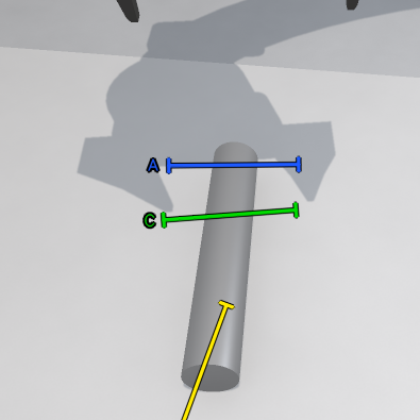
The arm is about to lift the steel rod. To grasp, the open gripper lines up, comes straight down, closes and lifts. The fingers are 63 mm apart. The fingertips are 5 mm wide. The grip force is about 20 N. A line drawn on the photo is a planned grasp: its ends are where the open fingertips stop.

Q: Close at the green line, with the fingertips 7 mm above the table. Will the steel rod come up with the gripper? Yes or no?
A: Yes
